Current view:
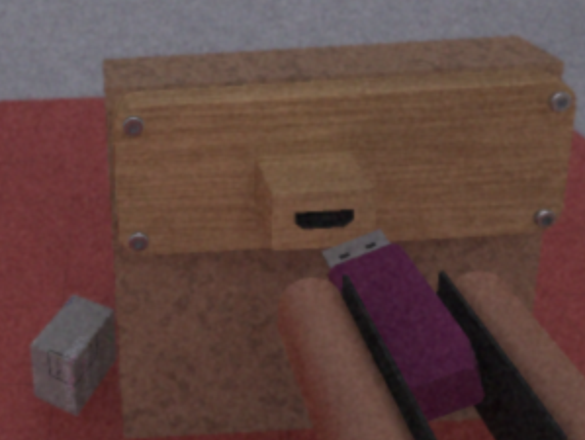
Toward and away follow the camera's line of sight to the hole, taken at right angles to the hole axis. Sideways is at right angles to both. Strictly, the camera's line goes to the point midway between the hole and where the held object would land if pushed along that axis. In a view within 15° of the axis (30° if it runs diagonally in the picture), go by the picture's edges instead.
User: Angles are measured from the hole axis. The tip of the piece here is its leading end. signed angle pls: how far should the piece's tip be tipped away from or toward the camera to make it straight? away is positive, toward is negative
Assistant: -2°
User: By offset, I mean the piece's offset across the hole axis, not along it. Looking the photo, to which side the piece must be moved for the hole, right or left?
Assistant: Left
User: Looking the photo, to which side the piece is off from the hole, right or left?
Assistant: Right
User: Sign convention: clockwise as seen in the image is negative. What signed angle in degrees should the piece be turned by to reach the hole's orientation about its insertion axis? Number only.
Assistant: -21
